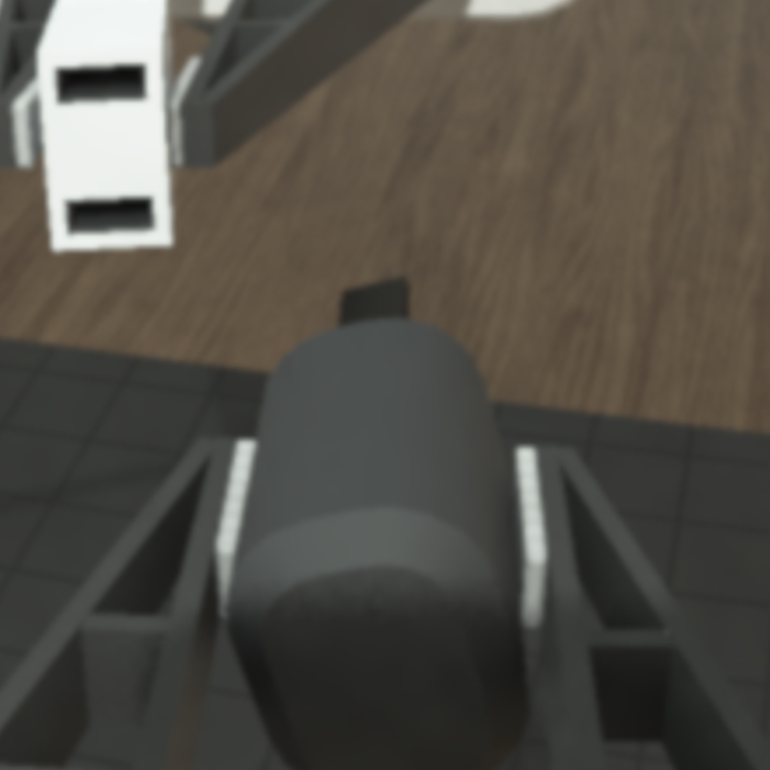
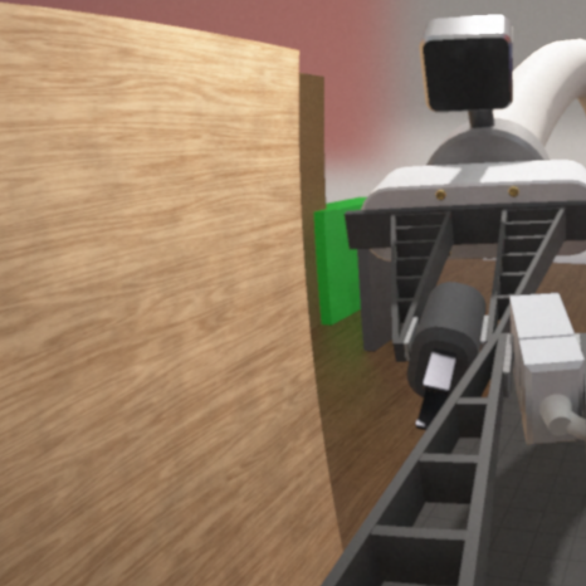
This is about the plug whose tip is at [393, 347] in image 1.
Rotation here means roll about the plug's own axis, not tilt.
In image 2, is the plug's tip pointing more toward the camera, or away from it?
toward
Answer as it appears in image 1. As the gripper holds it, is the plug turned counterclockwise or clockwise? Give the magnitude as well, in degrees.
counterclockwise, 16°
